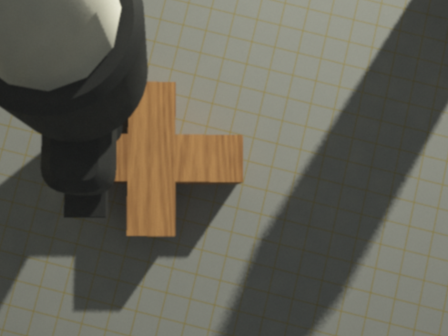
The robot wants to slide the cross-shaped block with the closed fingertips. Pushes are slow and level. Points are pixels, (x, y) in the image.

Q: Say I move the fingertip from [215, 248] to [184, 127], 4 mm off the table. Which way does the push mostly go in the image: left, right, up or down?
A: up

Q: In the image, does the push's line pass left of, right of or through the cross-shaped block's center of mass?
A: Right of it

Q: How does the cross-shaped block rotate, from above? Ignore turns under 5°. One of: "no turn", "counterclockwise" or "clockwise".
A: counterclockwise
